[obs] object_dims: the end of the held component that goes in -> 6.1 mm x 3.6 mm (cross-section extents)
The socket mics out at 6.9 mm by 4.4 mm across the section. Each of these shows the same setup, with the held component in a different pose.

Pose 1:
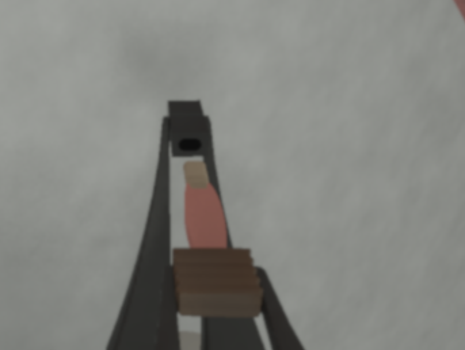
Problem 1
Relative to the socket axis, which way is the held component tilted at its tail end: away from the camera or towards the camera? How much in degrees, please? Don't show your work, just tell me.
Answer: 0°

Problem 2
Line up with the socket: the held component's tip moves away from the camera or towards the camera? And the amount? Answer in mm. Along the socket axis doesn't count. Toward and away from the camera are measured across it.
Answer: 0.0 mm

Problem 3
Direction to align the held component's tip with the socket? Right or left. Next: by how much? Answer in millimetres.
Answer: 0.0 mm
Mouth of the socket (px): (189, 144)
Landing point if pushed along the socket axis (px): (189, 144)
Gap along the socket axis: 11.8 mm

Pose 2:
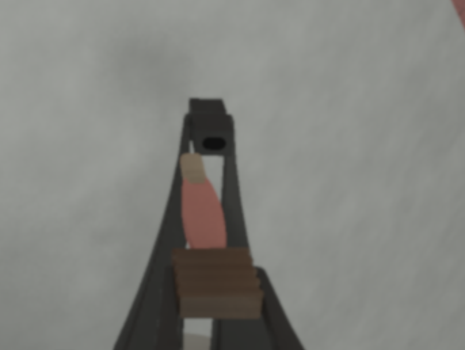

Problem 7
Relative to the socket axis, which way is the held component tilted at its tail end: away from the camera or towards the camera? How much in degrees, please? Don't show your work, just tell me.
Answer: Away, 4°

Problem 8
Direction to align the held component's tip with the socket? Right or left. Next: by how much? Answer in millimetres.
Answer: Right, 7.2 mm
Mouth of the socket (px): (214, 143)
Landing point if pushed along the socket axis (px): (188, 142)
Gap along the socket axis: 8.9 mm

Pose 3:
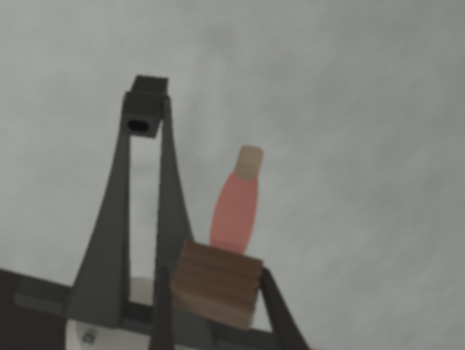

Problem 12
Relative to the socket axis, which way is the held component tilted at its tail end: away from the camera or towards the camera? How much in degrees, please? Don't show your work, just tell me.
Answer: Away, 2°

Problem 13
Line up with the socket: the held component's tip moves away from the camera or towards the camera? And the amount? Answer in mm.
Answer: Away, 8.9 mm

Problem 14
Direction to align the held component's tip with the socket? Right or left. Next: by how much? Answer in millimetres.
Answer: Left, 32.2 mm
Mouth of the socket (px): (138, 125)
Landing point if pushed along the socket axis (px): (253, 126)
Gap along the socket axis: 10.9 mm

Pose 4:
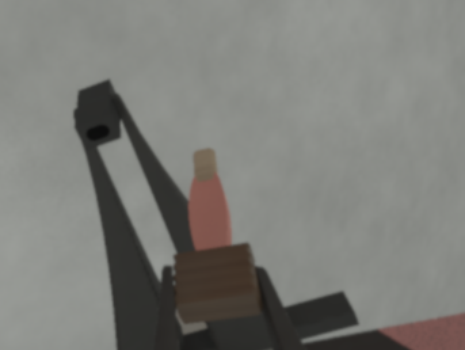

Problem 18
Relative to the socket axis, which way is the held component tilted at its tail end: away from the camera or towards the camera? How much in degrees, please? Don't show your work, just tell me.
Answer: Away, 2°

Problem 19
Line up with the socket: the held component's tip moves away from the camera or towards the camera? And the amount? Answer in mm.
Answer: Towards, 8.0 mm

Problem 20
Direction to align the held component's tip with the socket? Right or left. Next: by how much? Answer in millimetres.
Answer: Left, 28.1 mm
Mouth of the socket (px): (97, 132)
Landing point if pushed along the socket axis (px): (201, 143)
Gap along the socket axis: 5.1 mm

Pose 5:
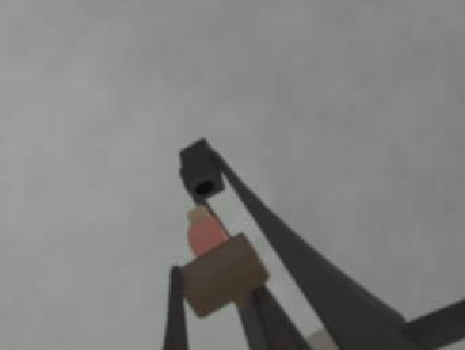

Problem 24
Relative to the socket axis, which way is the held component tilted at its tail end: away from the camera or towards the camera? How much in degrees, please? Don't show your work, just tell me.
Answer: Towards, 20°

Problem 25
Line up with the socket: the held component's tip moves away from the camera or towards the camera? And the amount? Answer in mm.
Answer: Away, 7.1 mm

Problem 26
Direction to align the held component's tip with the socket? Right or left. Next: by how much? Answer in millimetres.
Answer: Right, 3.6 mm
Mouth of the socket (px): (204, 188)
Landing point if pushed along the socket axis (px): (190, 171)
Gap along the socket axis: 22.0 mm

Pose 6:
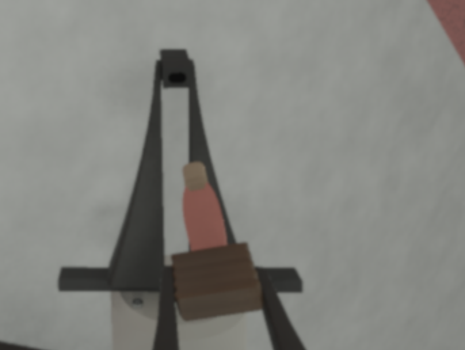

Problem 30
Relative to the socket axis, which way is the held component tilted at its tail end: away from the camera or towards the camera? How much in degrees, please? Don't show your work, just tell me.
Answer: 0°

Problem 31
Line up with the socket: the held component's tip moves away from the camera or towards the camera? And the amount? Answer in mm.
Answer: Towards, 5.8 mm

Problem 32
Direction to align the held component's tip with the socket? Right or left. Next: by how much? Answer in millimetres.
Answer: Right, 1.4 mm
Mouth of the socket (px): (177, 77)
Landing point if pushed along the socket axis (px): (176, 92)
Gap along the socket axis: 55.0 mm

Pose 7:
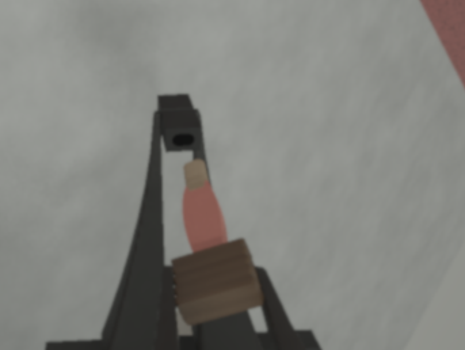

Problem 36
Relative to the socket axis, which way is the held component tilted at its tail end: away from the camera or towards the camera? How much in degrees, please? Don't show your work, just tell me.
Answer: Towards, 4°

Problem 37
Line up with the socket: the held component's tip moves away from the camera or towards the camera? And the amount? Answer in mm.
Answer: Away, 1.4 mm

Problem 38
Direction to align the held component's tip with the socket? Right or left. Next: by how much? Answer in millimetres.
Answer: Left, 0.7 mm
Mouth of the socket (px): (183, 139)
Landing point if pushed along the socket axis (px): (184, 135)
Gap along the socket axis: 16.0 mm

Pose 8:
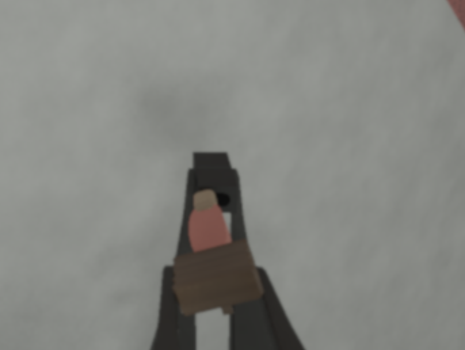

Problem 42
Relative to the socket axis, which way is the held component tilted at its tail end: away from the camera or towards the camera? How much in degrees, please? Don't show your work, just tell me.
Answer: Towards, 9°

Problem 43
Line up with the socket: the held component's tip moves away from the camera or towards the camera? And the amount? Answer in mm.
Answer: Away, 1.8 mm

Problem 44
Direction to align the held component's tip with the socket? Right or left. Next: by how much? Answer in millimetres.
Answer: Right, 3.5 mm
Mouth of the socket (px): (217, 199)
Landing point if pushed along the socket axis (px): (204, 196)
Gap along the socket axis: 0.4 mm
